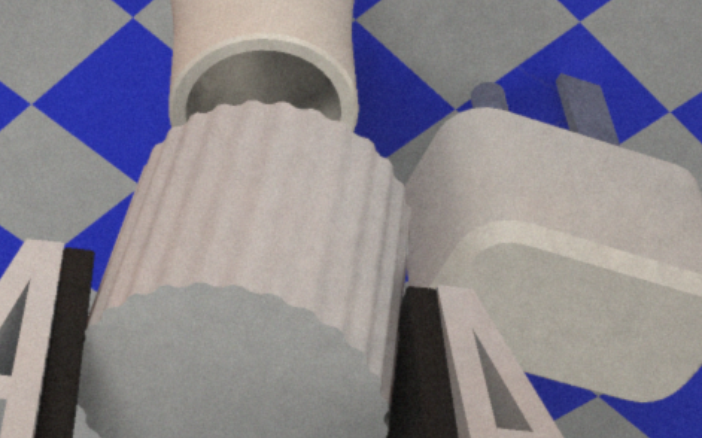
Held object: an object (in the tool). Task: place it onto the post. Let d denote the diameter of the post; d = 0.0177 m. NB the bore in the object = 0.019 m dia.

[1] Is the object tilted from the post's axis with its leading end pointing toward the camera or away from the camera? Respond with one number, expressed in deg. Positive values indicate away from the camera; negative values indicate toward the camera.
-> 3

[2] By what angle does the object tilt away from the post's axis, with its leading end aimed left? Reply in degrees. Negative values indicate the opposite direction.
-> -9

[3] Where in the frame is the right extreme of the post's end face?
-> (358, 112)

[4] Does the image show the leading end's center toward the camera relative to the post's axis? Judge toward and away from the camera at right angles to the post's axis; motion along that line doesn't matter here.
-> no

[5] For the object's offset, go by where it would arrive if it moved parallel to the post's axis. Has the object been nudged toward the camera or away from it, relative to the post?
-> Away from it

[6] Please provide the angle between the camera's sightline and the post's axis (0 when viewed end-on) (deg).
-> 38

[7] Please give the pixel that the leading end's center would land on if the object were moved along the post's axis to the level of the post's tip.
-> (271, 127)

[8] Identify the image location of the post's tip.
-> (263, 113)

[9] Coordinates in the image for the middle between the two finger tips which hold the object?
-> (242, 311)

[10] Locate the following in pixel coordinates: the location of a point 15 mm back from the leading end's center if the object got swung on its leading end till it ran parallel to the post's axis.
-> (275, 340)

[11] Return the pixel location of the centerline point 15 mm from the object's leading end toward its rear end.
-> (244, 333)

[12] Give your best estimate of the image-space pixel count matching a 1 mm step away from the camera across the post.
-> 8.5

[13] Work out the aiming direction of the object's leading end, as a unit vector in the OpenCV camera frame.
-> [0.19, -0.57, 0.80]

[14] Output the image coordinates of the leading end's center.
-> (273, 213)

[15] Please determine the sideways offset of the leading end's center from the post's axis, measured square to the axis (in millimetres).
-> 1.8

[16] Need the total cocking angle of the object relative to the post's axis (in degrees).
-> 10
